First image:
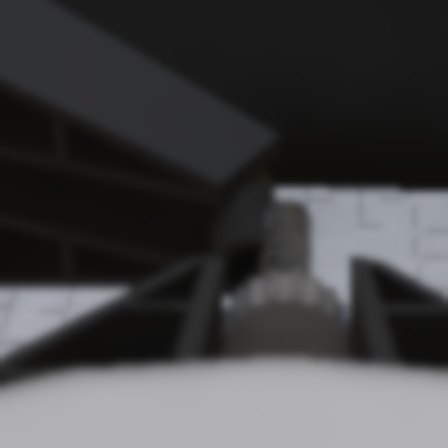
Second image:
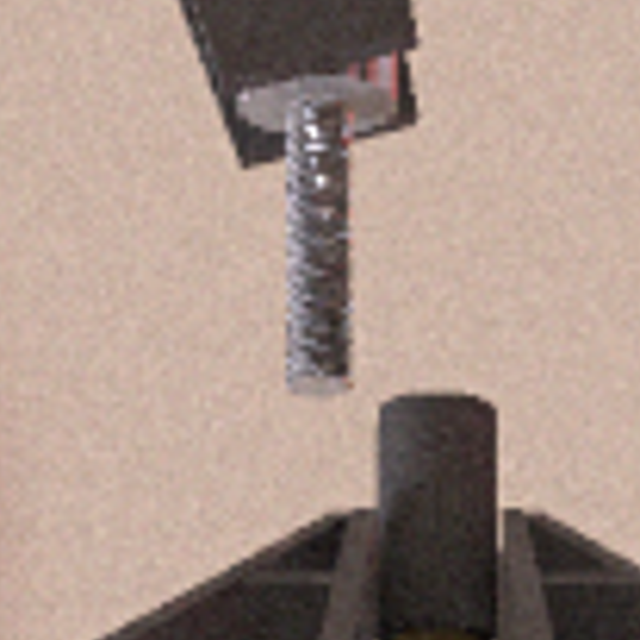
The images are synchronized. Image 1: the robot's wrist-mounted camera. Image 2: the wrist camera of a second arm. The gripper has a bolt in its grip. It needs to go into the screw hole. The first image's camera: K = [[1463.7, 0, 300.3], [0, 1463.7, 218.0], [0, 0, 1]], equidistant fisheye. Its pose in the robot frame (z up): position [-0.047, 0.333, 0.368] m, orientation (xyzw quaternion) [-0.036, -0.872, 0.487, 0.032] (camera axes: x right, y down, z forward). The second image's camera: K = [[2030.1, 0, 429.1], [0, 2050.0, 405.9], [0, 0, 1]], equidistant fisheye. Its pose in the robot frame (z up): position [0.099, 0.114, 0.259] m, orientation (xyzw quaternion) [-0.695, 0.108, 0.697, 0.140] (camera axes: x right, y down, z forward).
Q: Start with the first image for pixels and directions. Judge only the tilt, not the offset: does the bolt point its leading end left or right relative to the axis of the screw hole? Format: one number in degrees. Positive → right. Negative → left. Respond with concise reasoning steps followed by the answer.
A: Leading end at [288, 218]
30 mm back along its center line: [286, 346]
If it were straight, that would be at [312, 351]
The difference has a component of 24.7 px left
At about 9.12 px/mm, that's 24.7 / 9.12 = 2.7 mm
Its back end leans asin(2.7 / 30) = 5° that way, so its leading end points right
Final answer: 5
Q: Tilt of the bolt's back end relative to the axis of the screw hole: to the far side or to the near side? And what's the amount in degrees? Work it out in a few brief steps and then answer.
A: If it were straight, the bolt would be seen about 30° from end-on
It's seen about 28° from end-on
Its back end leans 30 - 28 = 2° to the near side, so its leading end points to the far side
Final answer: Near side, 2 degrees
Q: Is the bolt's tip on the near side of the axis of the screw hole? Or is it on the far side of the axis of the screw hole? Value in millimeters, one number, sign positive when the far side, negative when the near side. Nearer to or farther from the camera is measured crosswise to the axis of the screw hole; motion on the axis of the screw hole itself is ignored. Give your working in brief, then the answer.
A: The first image: leading end at [288, 218], screw hole at [251, 272]
The second image: leading end at [319, 389], screw hole at [437, 412]
Let g be the gap along the axis, d the offset away from the first image's camera, and s the offset to the right in the first image
s ≈ 5.8 mm
In the first image it looks -6.2 mm out along the axis: 0.52 g + 0.85 d - 0.02 s = -6.2
In the second image it looks 1.9 mm out along the axis: 0.94 g - 0.05 d - 0.34 s = 1.9
Solving: g = 3.6 mm, d = -9.4 mm
Final answer: -9.4
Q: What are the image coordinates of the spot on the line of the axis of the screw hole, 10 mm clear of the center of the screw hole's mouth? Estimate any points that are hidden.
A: [256, 312]
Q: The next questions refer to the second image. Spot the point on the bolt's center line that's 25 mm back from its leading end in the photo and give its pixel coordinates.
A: [318, 116]
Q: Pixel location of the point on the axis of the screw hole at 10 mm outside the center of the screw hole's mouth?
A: [437, 300]
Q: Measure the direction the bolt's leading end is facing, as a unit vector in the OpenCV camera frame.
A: [0.02, 0.97, -0.26]
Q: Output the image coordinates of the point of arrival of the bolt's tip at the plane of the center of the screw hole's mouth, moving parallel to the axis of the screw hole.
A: [318, 429]
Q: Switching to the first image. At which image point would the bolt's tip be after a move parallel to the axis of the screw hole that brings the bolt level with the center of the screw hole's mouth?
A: [285, 204]
